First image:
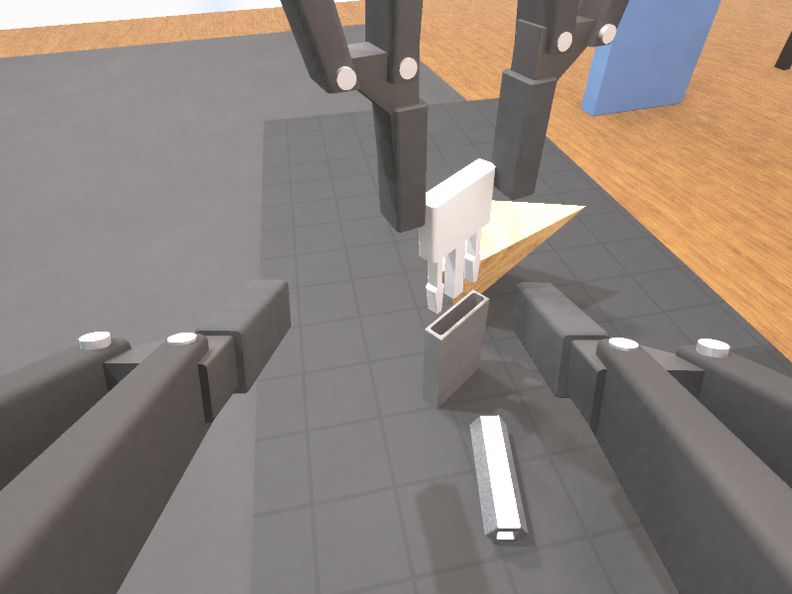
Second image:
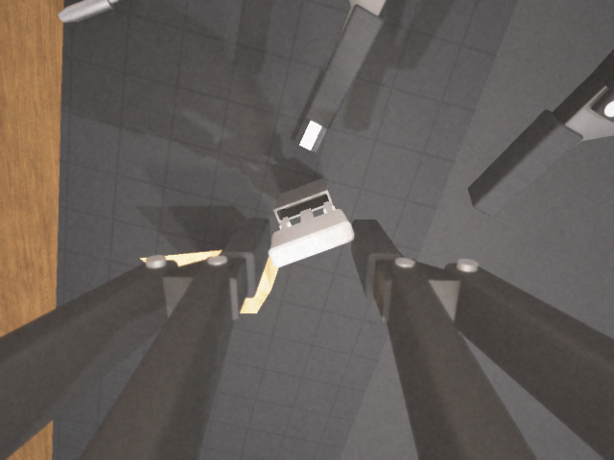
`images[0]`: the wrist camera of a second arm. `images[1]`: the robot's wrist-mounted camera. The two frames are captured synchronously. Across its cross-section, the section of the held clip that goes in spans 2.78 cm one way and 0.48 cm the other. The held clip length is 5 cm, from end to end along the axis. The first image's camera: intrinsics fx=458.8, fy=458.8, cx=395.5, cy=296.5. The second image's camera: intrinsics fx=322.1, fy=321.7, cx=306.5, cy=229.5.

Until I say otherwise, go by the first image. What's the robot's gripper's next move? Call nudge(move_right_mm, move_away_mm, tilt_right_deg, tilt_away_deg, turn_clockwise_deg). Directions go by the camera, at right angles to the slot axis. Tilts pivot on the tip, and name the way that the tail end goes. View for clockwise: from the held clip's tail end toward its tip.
nudge(2.6, 0.5, 2, 2, 0)
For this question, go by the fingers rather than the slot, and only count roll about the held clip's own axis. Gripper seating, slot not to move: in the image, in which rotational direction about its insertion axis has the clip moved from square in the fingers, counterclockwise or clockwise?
Counterclockwise
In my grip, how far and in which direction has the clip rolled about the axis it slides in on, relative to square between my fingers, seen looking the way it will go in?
21° counterclockwise
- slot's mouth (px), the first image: [458, 312]
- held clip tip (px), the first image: [453, 293]
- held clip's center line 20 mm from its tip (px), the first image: [455, 253]
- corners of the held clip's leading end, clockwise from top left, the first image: [427, 308], [468, 274], [477, 279], [437, 314]
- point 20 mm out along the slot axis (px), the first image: [461, 274]
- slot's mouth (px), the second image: [302, 207]
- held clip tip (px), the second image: [307, 213]
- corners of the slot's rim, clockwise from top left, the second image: [276, 211], [326, 192], [330, 202], [280, 221]
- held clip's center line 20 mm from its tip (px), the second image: [308, 224]
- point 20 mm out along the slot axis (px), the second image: [301, 216]
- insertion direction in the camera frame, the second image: [0.02, -0.30, 0.95]
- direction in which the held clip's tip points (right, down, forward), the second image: [-0.03, -0.28, 0.96]
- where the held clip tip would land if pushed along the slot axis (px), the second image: [307, 208]
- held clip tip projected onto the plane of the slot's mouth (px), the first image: [451, 313]
